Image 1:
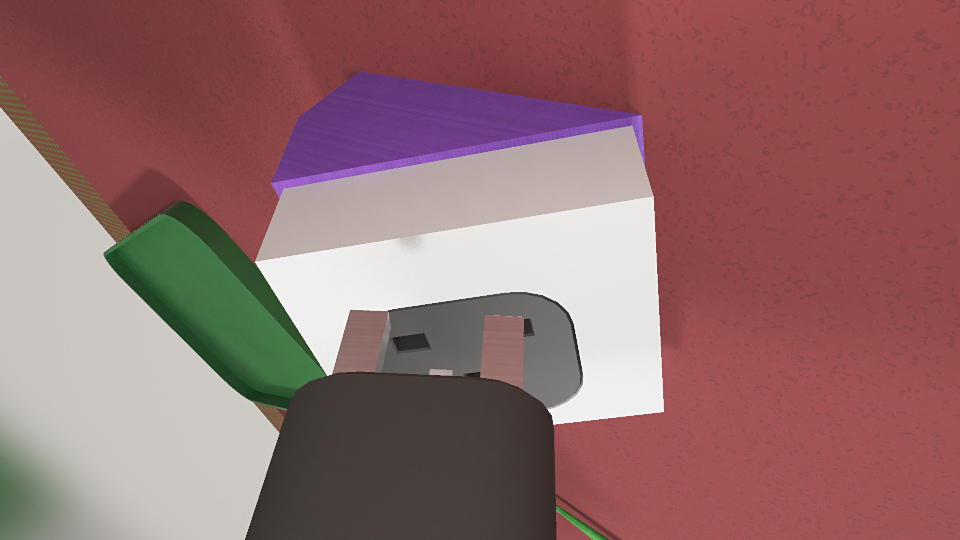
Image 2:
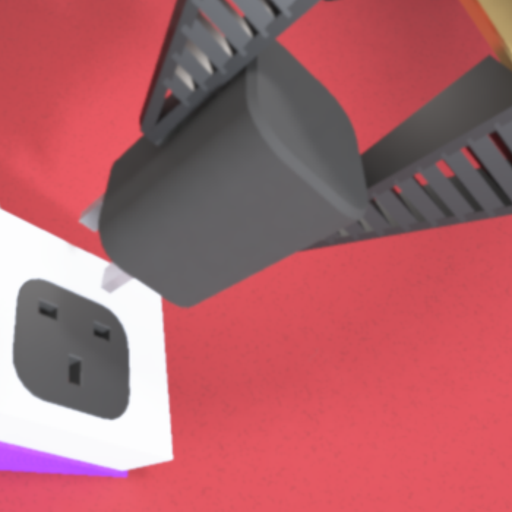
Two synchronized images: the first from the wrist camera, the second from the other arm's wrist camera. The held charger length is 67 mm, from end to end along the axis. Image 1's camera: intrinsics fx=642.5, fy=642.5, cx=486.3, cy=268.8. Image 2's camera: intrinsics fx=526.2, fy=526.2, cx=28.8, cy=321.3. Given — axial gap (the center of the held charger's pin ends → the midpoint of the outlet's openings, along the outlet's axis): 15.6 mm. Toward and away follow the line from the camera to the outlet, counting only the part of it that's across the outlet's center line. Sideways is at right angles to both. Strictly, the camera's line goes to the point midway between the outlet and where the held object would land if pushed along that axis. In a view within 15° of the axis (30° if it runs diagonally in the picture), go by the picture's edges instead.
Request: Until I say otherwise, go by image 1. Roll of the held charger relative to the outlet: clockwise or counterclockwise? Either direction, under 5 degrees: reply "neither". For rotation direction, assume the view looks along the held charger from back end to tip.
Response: clockwise
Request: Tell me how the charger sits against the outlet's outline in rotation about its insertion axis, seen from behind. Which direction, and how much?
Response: Clockwise, 12 degrees
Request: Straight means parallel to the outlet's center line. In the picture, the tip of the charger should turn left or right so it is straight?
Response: left
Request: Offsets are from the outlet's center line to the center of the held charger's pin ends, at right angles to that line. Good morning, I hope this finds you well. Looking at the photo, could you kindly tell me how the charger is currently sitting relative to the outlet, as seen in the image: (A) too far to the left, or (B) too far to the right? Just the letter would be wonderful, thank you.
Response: A
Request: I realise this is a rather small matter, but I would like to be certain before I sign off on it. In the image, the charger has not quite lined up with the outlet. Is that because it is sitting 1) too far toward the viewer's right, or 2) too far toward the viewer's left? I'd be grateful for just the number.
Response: 2
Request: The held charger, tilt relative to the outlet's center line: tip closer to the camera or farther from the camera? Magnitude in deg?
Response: closer, 1 degree
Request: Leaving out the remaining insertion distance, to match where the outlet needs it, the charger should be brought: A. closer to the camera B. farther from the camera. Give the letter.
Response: B
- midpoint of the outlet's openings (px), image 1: [472, 364]
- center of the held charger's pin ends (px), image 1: [440, 355]
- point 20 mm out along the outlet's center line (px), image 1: [469, 446]
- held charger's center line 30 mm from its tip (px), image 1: [417, 523]
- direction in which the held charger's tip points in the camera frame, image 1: [0.06, -0.70, 0.71]
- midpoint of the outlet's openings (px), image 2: [76, 348]
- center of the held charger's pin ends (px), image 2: [109, 263]
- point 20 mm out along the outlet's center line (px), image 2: [121, 324]
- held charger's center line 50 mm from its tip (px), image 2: [246, 165]
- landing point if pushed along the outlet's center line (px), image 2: [77, 284]
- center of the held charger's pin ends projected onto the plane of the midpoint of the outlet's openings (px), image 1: [445, 291]
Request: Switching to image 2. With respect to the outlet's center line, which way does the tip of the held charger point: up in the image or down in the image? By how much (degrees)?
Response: down, 2 degrees
